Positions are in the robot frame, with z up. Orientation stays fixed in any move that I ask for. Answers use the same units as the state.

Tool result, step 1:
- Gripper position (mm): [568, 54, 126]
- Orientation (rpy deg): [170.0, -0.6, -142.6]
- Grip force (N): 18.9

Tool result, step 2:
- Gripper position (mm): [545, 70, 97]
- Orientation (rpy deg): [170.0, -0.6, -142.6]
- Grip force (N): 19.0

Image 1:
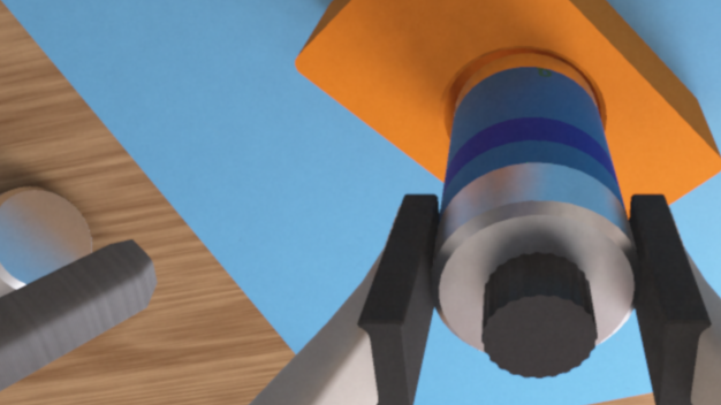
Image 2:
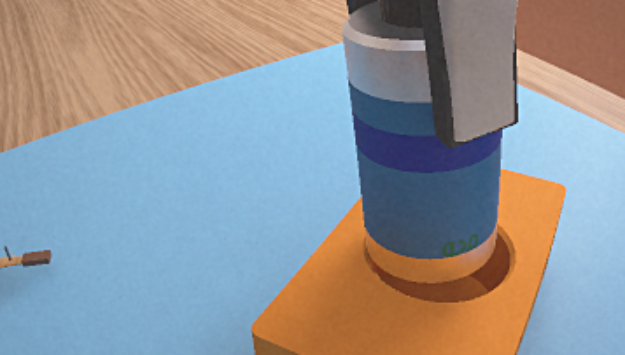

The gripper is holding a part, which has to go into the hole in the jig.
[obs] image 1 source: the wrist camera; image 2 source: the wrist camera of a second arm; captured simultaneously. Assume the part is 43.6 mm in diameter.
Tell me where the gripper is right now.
[545, 70, 97]
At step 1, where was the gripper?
[568, 54, 126]
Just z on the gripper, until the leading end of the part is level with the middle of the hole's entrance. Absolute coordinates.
[545, 70, 95]
